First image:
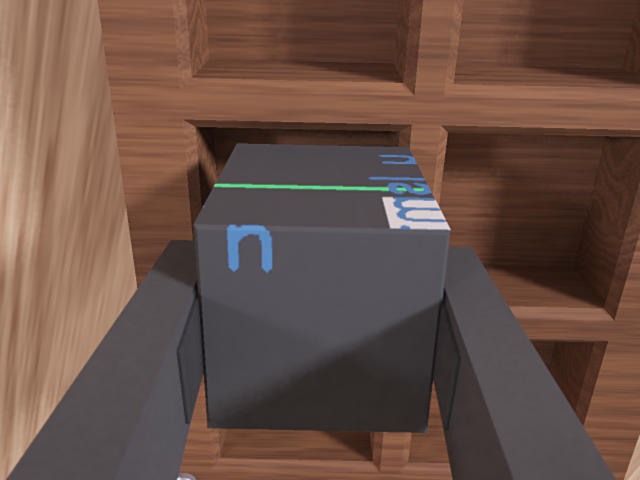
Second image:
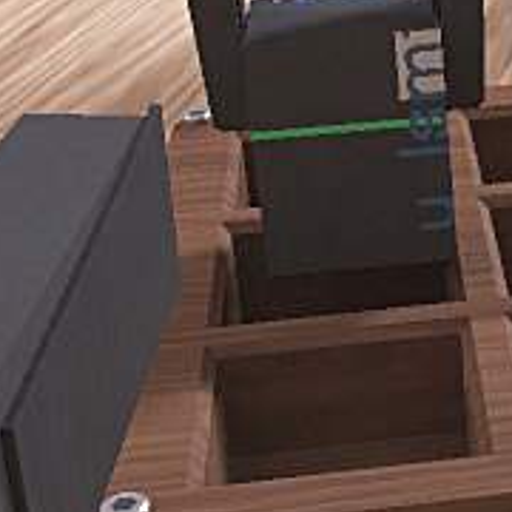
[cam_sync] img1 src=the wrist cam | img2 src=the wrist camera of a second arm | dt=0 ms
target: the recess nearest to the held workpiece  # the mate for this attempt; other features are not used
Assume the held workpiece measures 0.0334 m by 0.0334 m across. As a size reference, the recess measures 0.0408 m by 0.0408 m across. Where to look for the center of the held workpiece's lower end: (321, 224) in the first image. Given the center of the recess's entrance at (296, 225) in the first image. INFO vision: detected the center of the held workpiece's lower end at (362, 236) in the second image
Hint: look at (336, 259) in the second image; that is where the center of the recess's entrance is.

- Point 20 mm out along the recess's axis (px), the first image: (291, 272)
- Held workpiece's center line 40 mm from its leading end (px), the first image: (319, 326)
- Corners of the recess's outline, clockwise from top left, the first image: (193, 129), (400, 134), (386, 308), (207, 304)
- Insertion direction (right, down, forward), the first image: [0.01, -0.46, 0.89]
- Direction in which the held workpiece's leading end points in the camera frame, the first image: [0.01, -0.40, 0.92]
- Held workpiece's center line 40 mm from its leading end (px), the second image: (342, 28)
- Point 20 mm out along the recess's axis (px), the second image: (325, 159)
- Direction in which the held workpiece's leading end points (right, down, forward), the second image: [0.05, 0.95, 0.30]
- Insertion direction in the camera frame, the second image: [0.05, 0.93, 0.36]
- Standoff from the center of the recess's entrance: 0.31 cm
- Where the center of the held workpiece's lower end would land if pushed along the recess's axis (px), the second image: (363, 252)
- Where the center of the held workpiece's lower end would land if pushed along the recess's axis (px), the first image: (321, 217)
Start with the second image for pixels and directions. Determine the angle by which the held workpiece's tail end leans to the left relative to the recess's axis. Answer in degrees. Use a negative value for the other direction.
0
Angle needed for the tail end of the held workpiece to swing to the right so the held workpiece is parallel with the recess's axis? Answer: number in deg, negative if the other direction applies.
0
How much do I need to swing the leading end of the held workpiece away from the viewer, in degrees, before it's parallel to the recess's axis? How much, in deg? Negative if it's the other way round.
4
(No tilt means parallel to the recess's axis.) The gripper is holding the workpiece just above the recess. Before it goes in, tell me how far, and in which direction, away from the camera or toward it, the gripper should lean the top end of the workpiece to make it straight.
4 degrees, toward the camera
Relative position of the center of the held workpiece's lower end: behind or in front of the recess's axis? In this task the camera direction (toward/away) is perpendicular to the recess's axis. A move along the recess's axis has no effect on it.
Behind
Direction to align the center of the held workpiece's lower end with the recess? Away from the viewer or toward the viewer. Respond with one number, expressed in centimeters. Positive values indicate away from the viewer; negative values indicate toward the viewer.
-0.18
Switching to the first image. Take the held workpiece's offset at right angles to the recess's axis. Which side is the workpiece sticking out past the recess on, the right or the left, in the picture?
right
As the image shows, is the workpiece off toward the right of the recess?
Yes
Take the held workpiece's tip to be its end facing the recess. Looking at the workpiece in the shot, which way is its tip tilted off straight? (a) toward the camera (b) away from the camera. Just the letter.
b
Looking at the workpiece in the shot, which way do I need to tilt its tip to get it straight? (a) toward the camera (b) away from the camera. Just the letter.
a
